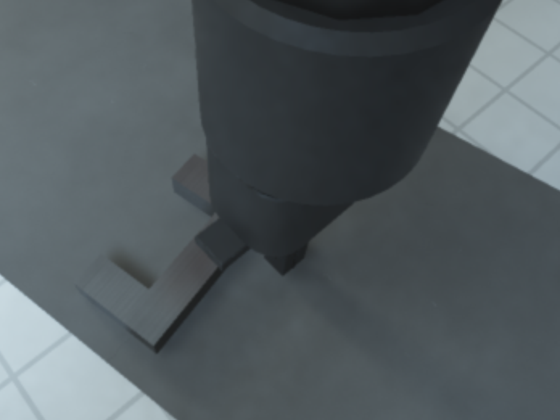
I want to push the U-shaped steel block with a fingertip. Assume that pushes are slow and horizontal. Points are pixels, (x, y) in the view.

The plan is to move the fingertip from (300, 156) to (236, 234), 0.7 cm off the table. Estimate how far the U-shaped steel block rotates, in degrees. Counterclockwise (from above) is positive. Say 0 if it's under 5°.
-12

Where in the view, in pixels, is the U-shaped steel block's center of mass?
(185, 253)
